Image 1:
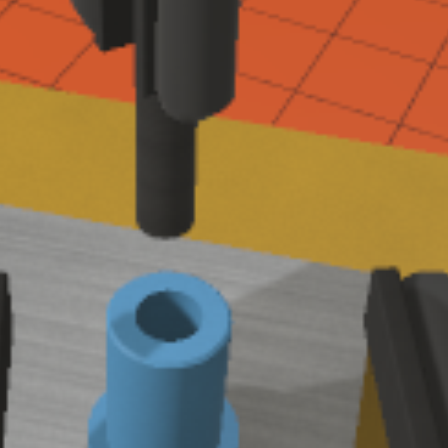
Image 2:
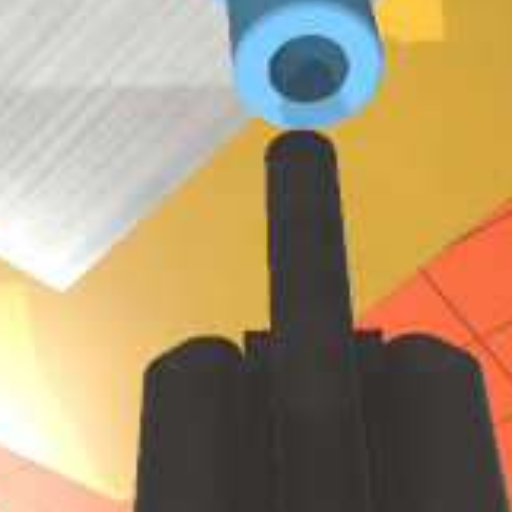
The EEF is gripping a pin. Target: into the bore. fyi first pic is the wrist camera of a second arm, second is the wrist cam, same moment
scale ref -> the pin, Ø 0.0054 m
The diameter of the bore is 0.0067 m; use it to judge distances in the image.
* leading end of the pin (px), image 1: (165, 219)
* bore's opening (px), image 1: (169, 315)
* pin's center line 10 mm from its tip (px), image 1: (166, 135)
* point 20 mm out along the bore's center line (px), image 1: (176, 166)
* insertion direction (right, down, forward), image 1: [-0.02, 0.74, 0.68]
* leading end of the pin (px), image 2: (300, 157)
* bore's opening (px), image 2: (308, 69)
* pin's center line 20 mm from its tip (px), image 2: (313, 352)
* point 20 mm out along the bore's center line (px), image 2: (334, 229)
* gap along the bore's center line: 11.8 mm
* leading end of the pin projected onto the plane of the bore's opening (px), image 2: (288, 69)
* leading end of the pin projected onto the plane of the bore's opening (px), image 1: (161, 303)
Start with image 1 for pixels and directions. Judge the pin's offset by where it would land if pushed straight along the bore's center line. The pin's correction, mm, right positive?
0.8 mm
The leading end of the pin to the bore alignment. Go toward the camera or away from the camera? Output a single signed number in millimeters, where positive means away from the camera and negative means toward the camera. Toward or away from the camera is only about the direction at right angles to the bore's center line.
-1.5
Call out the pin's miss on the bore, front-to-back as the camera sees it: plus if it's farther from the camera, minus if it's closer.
+1.5 mm
